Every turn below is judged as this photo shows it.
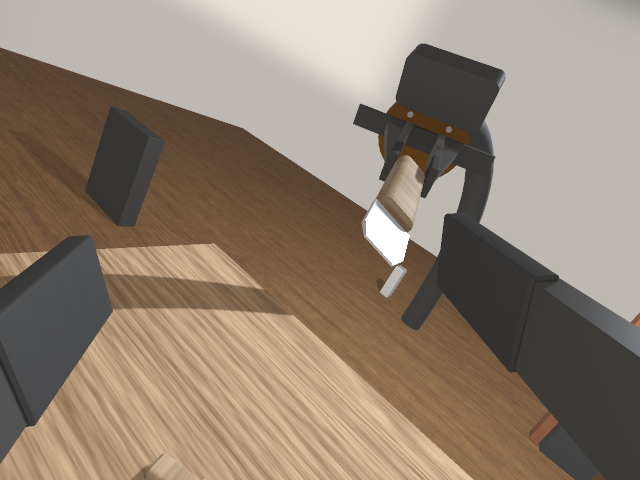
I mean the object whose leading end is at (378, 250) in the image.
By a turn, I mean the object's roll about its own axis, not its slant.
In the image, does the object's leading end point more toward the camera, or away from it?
toward
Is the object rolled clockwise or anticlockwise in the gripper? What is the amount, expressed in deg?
27 deg clockwise
